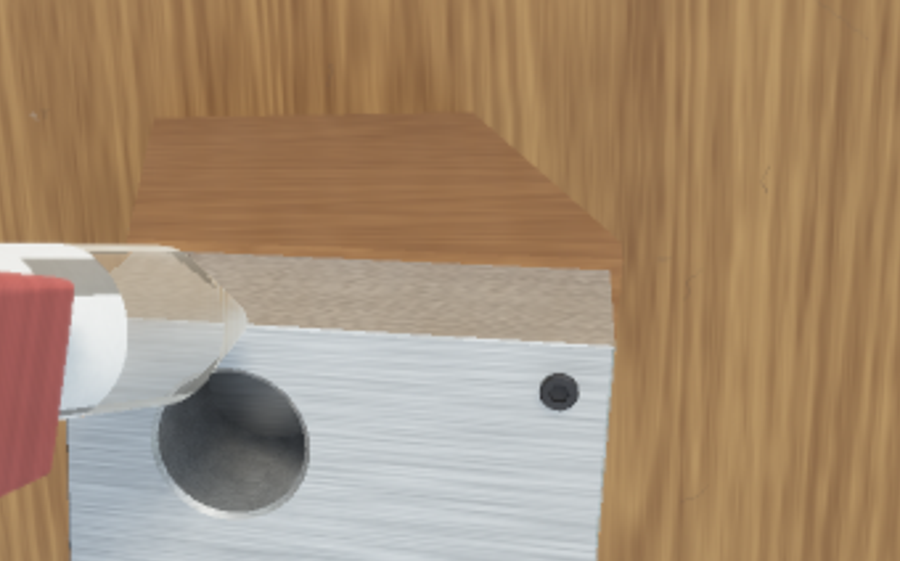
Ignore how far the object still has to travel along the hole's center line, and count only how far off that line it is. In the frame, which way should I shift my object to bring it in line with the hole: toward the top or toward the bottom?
bottom
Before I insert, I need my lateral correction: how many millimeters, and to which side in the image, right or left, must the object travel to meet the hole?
1.8 mm, left
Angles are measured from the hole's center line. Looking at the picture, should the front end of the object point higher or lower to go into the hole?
higher
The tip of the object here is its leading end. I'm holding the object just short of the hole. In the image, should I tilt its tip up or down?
Up
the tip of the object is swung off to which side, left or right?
right
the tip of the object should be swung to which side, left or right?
left
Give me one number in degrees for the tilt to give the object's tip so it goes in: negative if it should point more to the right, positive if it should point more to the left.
+20.5°
